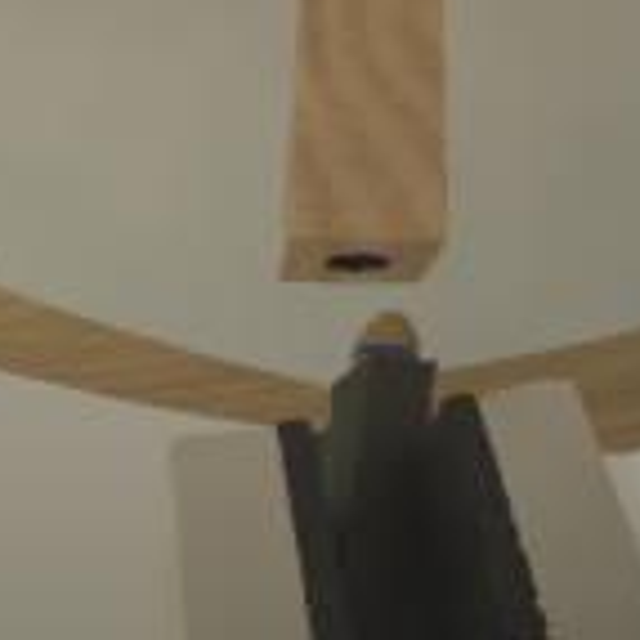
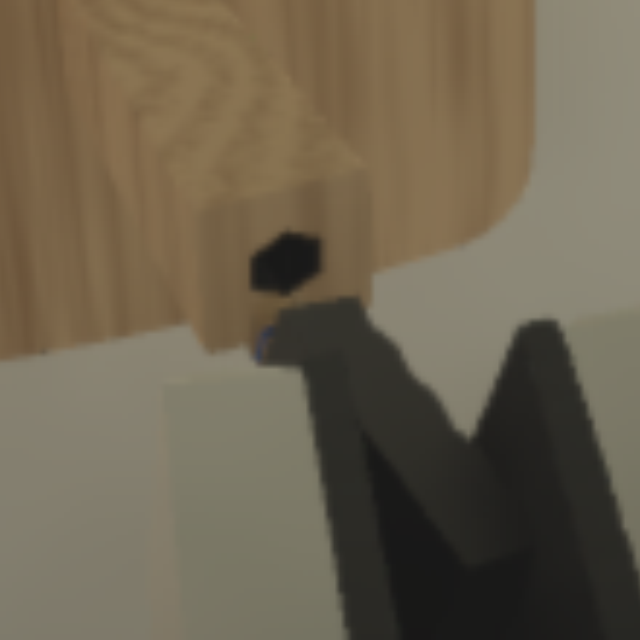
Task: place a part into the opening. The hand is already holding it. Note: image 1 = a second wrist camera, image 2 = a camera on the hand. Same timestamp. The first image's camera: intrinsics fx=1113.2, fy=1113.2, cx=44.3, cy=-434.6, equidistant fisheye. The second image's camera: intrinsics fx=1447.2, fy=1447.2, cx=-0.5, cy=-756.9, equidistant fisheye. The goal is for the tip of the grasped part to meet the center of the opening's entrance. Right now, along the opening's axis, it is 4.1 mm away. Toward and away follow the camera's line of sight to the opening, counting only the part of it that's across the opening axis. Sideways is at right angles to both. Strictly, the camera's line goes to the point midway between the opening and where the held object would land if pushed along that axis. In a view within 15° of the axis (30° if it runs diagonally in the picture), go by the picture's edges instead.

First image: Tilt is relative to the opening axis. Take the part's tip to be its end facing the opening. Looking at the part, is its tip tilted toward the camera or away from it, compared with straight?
away

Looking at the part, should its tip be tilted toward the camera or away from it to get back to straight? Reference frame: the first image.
toward

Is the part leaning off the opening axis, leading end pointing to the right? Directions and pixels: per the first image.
Yes

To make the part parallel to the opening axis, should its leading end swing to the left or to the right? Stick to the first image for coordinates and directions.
Left

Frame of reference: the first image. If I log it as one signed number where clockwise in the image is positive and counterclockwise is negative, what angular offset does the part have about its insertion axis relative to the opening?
12°

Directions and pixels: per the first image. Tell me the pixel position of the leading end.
[389, 315]

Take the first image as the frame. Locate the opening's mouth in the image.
[358, 263]

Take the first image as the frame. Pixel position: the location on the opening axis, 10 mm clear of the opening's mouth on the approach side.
[349, 389]

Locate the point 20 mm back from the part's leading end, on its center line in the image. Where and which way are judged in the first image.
[354, 573]

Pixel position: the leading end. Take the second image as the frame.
[269, 308]

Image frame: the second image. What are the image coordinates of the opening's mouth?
[286, 264]

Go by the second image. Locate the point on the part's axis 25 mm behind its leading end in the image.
[479, 597]

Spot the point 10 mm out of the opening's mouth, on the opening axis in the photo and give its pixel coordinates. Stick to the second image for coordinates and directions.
[348, 351]

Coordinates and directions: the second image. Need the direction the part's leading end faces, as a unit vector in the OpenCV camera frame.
[-0.25, 0.00, 0.97]

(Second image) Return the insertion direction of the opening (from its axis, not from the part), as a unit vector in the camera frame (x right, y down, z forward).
[-0.17, 0.10, 0.98]

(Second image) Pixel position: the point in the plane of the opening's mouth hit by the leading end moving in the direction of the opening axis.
[246, 272]

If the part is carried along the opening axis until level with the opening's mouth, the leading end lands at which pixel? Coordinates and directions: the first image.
[392, 264]
